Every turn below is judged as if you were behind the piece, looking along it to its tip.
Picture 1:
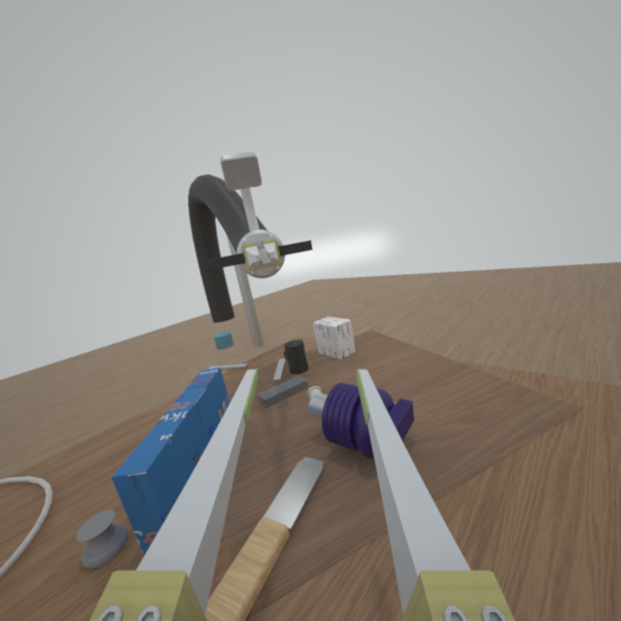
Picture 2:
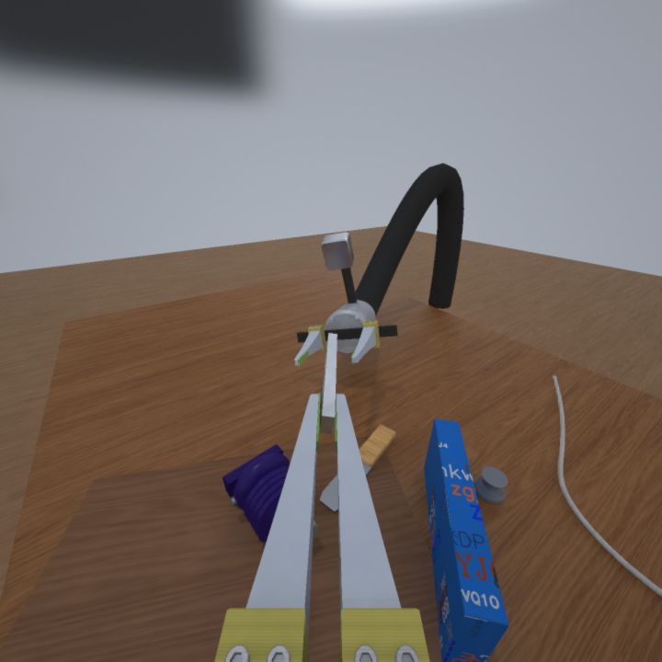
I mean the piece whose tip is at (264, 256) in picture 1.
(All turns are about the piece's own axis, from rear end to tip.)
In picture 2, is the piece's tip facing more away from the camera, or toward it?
Away
